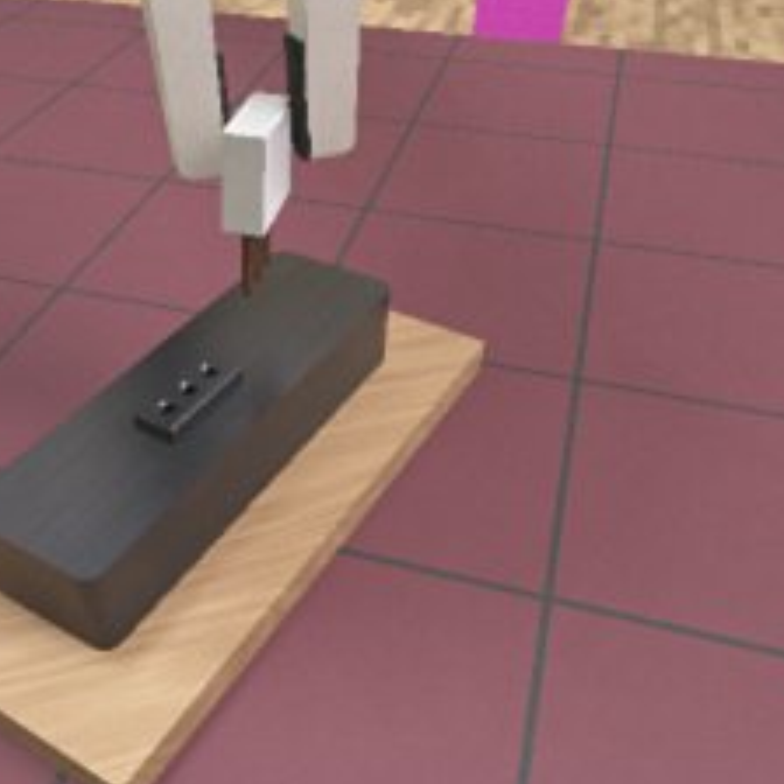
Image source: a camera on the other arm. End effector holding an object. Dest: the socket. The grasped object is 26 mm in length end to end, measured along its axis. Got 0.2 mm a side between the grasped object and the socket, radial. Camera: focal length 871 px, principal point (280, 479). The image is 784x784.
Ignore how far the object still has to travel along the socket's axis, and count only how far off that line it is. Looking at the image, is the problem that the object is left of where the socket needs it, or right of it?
It's right of it.
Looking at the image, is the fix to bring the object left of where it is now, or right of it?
The fix is to bring it left.
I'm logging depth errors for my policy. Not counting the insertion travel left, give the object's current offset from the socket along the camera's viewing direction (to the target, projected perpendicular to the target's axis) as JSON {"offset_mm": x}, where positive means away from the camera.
{"offset_mm": 18}
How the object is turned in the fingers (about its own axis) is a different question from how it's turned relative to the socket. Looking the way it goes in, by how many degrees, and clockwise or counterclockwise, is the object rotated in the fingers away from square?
It's rotated 29.2° clockwise away from square.
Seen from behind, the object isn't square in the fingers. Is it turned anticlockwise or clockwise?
clockwise
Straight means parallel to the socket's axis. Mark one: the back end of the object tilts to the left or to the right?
right
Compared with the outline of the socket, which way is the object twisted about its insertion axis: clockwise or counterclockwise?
It's twisted counterclockwise.
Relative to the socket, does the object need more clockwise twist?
Yes.
